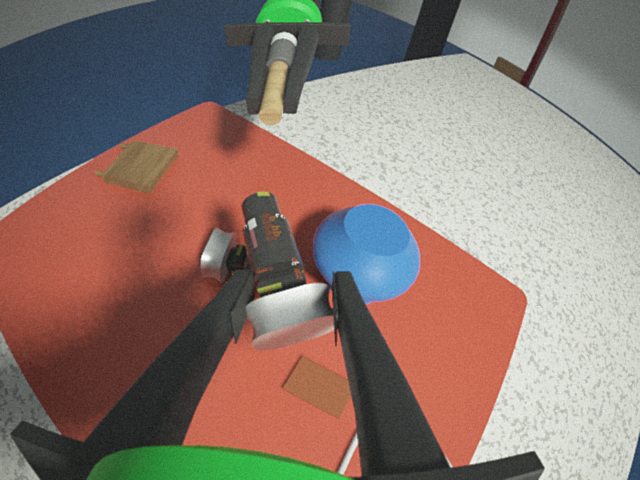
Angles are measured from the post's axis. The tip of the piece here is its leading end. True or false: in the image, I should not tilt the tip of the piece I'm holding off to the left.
True

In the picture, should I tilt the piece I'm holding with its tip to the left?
No

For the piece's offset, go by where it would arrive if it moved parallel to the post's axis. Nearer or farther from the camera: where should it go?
nearer

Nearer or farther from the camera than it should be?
farther

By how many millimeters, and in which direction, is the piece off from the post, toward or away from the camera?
6 mm away from the camera

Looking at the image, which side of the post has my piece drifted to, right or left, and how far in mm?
Right, 1 mm

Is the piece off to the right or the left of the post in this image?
The right
